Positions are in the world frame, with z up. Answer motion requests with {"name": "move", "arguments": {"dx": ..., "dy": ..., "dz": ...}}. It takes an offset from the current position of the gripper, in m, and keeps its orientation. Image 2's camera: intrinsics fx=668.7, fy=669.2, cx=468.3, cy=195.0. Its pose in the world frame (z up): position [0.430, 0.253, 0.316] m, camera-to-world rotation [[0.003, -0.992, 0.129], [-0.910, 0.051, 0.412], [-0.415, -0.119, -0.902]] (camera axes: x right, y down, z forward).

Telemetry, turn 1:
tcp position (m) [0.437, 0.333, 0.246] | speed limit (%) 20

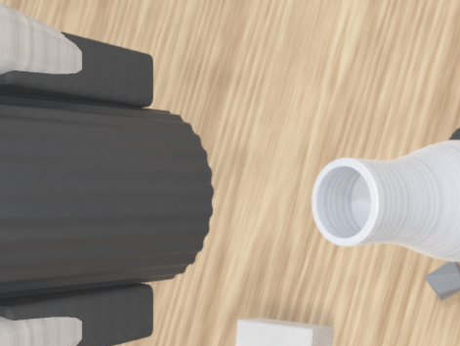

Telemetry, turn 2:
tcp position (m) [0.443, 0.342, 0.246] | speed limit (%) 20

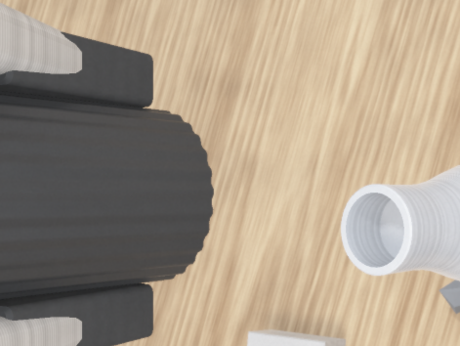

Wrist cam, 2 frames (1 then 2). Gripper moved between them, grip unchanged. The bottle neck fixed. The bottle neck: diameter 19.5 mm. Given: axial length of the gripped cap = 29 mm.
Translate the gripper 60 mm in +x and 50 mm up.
{"name": "move", "arguments": {"dx": 0.060, "dy": 0.000, "dz": 0.050}}

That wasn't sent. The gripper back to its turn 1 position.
{"name": "move", "arguments": {"dx": -0.006, "dy": -0.009, "dz": 0.000}}
